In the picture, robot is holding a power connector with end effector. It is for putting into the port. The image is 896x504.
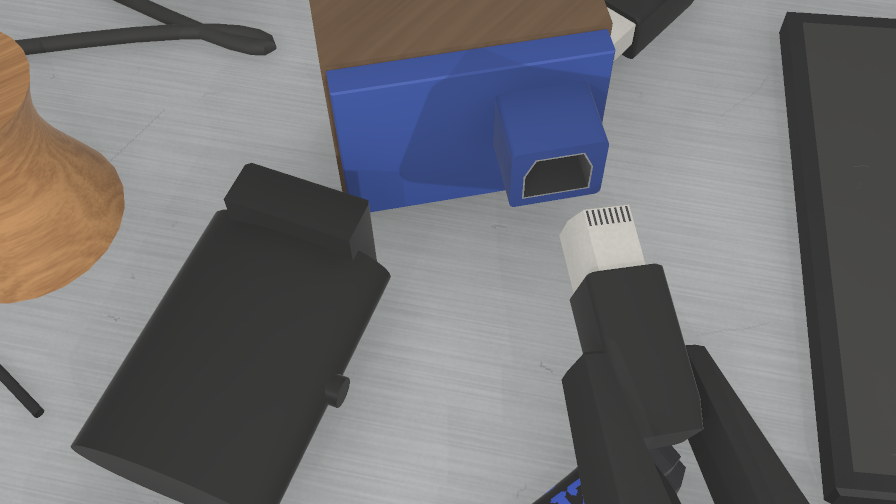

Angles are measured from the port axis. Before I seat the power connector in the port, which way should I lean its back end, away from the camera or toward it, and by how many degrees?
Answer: Toward the camera, by 10 degrees.
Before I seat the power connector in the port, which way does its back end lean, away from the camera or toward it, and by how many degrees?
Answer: Away from the camera, by 10 degrees.
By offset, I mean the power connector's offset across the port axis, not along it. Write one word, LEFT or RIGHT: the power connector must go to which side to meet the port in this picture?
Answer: LEFT
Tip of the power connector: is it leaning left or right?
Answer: Right.
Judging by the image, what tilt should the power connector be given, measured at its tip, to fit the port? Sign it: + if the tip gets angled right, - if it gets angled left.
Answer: -3°
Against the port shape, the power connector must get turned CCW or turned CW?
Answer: CCW
